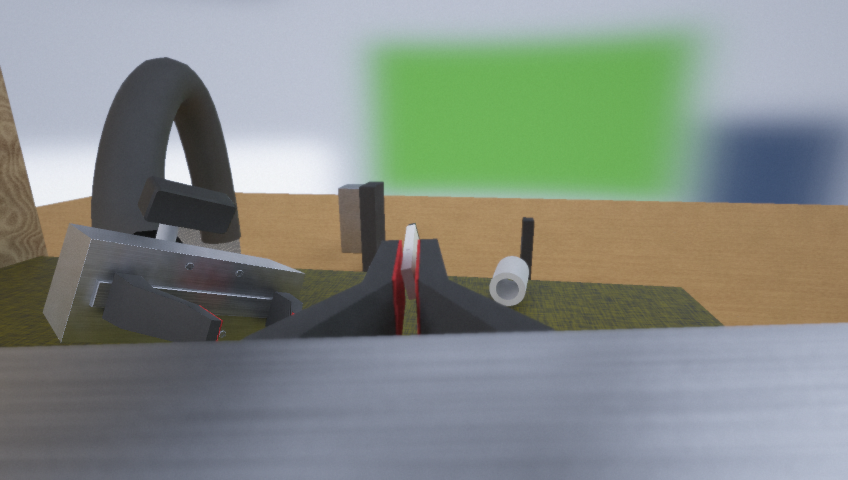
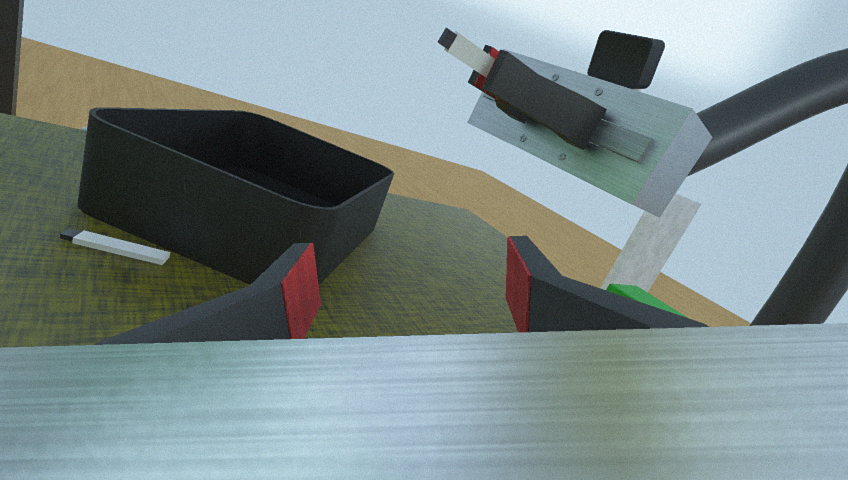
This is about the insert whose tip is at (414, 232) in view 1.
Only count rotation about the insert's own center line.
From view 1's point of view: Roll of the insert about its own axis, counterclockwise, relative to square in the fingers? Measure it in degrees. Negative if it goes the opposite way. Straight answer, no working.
+11.4
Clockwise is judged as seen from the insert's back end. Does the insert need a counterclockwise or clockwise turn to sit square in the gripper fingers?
clockwise
